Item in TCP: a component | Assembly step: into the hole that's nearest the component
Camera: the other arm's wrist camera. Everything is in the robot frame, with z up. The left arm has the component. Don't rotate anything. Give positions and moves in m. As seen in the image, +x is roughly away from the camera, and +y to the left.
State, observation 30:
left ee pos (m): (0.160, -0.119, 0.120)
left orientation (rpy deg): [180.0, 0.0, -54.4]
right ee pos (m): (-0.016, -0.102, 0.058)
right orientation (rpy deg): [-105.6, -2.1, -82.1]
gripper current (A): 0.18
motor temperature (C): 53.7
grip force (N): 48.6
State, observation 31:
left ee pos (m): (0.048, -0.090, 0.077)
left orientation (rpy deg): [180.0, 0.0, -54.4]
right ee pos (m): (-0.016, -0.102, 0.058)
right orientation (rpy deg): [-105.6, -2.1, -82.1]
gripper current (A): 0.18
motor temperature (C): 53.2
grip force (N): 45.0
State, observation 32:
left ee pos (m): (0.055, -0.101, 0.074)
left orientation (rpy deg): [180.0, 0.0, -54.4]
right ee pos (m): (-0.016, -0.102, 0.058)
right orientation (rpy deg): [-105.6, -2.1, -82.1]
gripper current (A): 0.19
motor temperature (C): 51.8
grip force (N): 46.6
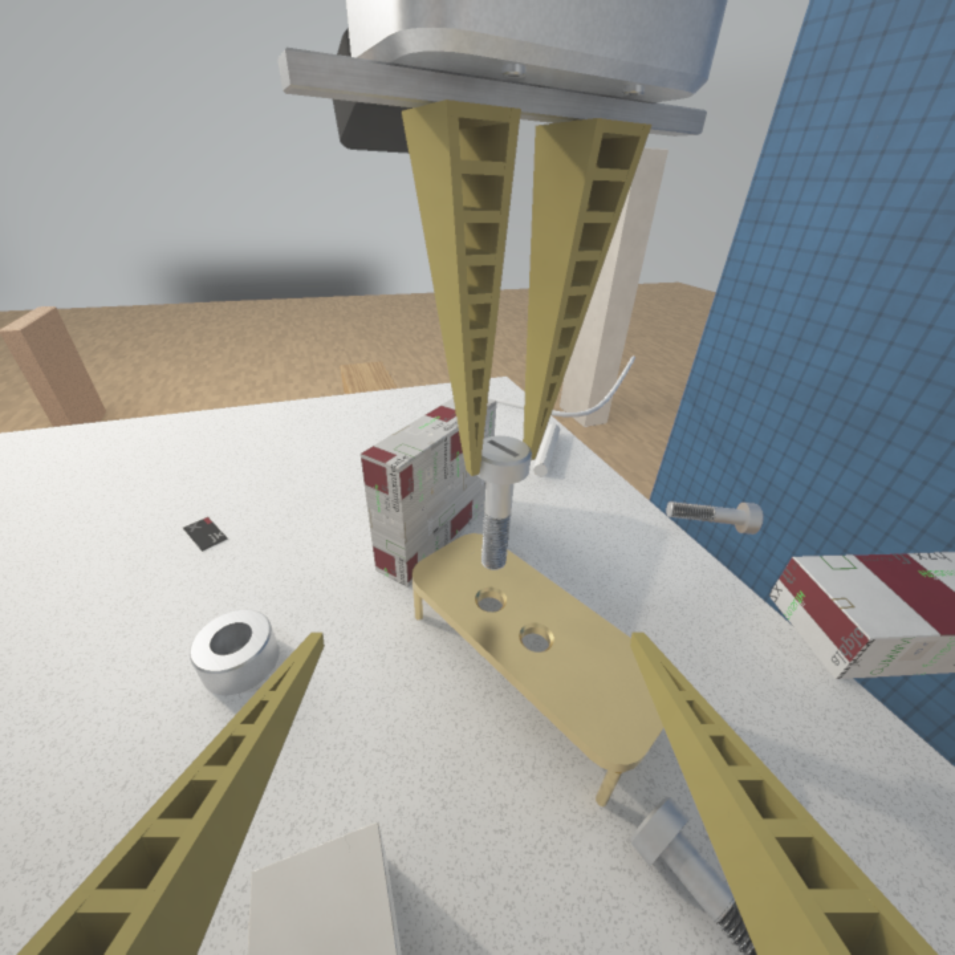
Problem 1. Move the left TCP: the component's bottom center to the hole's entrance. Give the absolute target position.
(0.055, -0.101, 0.048)
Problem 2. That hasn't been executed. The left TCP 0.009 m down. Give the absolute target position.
(0.055, -0.101, 0.065)
